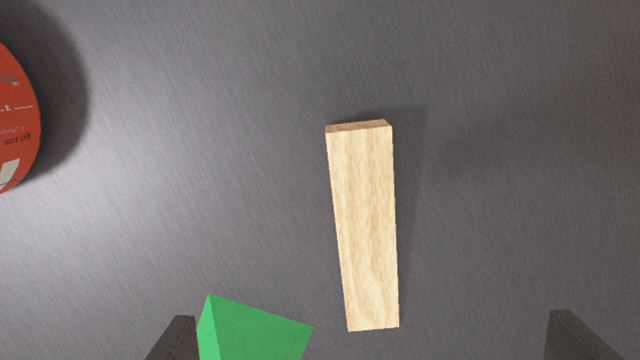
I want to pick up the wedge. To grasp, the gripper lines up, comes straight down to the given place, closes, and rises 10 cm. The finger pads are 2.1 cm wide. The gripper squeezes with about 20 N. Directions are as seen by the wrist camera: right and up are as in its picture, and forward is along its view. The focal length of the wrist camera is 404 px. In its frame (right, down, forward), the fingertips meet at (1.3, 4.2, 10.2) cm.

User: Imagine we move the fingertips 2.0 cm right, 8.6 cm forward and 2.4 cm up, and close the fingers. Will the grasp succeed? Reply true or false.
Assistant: true

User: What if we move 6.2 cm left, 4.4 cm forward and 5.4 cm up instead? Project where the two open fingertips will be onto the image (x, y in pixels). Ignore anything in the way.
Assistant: (65, 150) and (305, 145)

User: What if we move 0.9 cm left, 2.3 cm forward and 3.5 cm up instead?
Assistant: (192, 204) and (473, 199)
